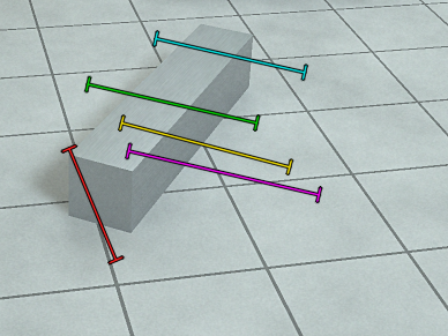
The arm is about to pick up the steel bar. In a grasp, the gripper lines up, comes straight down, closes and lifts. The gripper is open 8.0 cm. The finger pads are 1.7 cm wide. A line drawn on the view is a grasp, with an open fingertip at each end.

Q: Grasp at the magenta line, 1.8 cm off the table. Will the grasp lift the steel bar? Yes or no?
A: No
